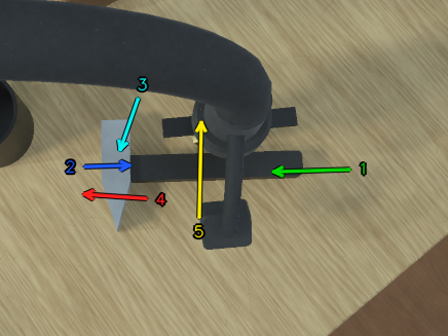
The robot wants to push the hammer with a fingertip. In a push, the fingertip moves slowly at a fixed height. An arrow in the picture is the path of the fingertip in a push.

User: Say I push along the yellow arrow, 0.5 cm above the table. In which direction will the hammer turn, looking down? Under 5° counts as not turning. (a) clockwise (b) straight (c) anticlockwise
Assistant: c
